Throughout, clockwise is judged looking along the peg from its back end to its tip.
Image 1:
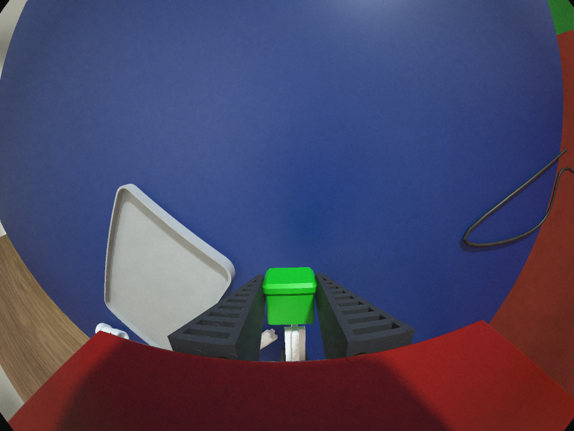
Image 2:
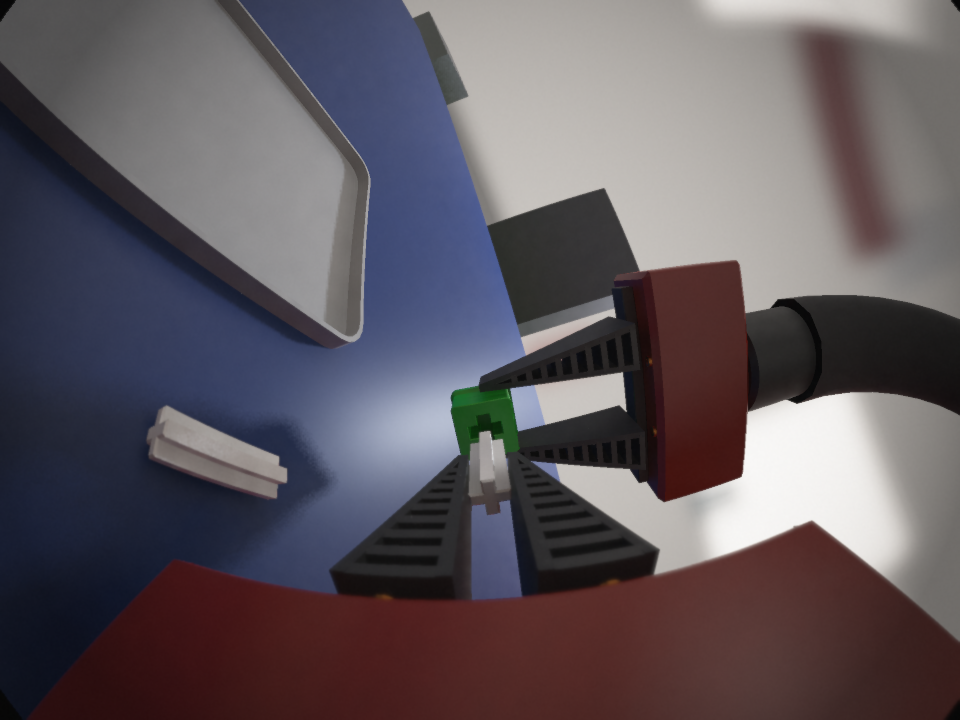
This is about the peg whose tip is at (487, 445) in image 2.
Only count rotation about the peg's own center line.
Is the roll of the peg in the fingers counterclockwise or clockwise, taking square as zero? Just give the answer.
counterclockwise
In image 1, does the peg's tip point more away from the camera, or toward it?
toward
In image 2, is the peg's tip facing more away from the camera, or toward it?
away
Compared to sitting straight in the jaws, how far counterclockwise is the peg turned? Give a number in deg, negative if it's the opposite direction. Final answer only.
5.9
